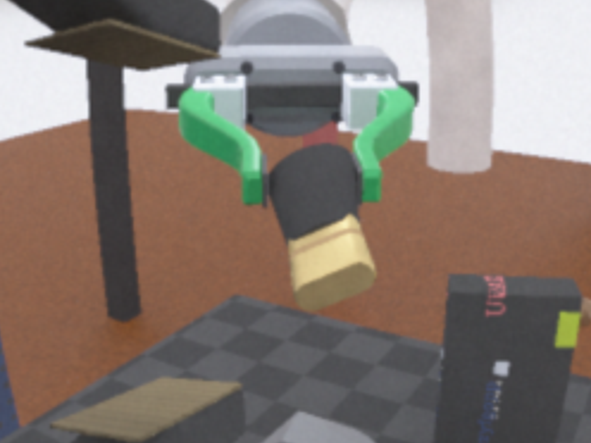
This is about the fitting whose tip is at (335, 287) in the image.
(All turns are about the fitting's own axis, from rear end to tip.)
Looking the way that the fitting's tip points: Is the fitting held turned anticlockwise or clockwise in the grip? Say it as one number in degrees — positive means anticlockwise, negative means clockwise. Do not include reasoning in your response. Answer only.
-24
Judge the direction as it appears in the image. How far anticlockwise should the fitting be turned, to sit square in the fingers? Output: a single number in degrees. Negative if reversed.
-24
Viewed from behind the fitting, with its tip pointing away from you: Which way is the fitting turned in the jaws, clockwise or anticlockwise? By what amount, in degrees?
Clockwise, 24 degrees
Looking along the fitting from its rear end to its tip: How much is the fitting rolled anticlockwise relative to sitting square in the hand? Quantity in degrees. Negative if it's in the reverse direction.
-24
